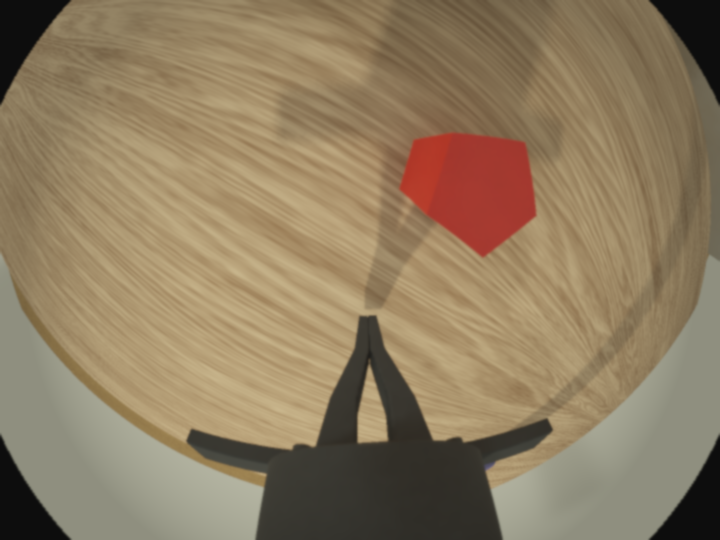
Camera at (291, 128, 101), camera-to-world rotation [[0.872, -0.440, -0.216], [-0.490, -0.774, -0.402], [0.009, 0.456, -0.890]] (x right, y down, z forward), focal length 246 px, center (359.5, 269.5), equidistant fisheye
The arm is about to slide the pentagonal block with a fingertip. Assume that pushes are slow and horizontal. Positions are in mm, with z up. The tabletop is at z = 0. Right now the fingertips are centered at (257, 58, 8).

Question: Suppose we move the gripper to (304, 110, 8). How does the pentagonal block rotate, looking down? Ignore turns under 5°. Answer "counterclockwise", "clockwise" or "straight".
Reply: clockwise
